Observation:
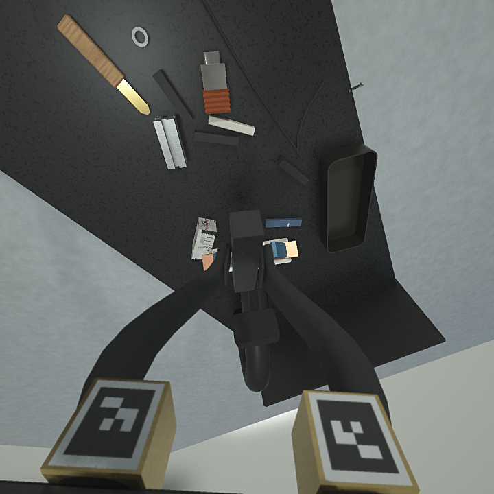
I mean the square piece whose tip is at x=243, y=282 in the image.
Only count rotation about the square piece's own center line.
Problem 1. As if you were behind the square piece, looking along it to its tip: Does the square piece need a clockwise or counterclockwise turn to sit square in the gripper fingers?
Clockwise
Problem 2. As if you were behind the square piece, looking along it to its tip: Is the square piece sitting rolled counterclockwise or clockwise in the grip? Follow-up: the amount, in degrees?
12 degrees counterclockwise
